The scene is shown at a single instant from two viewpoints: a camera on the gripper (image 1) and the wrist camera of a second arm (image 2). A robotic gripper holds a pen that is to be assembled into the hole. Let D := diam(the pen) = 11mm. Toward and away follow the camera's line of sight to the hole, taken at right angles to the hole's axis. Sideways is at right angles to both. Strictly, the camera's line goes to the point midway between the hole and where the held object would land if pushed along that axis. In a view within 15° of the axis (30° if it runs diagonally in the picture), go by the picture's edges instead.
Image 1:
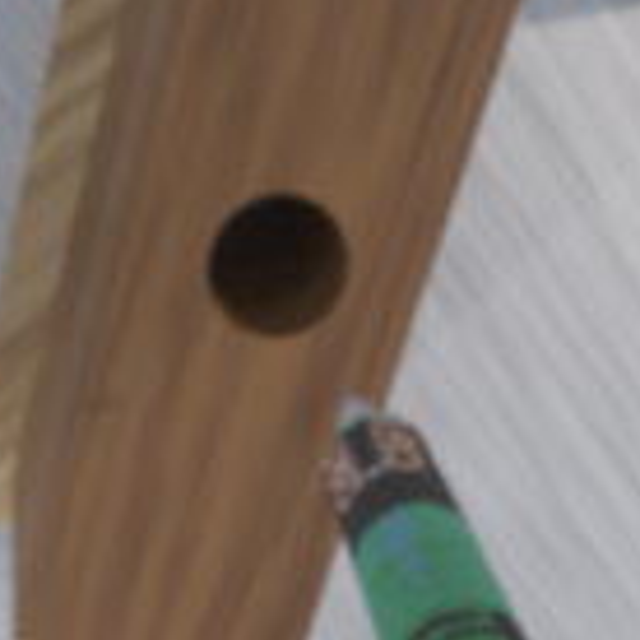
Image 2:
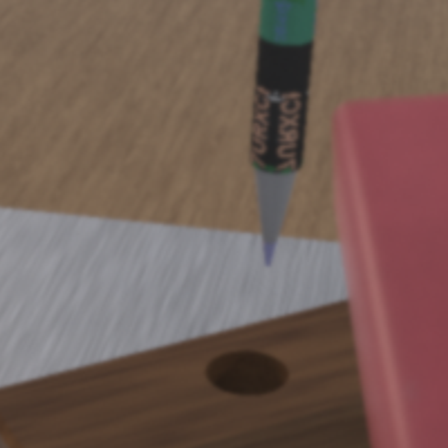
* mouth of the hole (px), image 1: (278, 267)
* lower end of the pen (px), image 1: (349, 401)
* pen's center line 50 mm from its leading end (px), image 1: (412, 551)
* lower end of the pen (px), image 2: (268, 264)
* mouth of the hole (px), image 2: (247, 372)
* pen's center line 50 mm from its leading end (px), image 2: (285, 47)
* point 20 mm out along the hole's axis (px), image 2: (251, 288)
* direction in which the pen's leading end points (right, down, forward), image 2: [-0.07, 0.91, 0.42]
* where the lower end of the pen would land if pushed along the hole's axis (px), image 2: (263, 342)
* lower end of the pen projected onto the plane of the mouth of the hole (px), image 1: (324, 357)
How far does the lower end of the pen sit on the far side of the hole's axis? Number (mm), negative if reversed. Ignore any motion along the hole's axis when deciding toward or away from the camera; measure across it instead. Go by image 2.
+12.4
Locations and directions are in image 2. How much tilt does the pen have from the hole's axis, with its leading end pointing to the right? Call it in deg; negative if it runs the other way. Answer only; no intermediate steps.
-1
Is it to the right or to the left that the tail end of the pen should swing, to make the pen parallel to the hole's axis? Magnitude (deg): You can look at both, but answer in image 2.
left, 1 degree
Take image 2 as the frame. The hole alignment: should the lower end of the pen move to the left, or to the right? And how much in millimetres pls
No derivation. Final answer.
left, 3.2 mm
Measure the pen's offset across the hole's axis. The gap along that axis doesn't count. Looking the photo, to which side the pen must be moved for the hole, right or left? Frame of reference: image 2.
Left
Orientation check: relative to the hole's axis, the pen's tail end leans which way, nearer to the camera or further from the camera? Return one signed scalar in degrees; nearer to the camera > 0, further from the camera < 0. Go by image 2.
+3
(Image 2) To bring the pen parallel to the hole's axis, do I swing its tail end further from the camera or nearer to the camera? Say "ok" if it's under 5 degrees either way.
ok
